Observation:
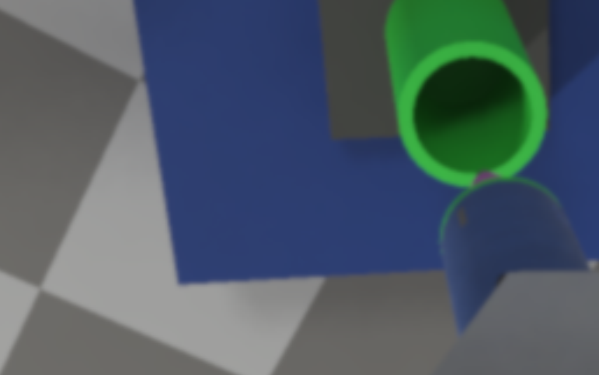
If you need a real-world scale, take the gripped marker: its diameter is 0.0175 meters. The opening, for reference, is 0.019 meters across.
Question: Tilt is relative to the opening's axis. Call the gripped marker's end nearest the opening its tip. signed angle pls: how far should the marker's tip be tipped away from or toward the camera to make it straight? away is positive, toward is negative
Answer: -4°
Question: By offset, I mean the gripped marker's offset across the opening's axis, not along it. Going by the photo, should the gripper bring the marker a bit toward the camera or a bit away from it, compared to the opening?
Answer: A bit toward the camera, 5 mm.
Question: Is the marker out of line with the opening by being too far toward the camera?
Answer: No
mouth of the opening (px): (472, 116)
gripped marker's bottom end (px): (483, 174)
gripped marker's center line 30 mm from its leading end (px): (504, 238)
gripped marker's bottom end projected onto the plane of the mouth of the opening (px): (475, 146)
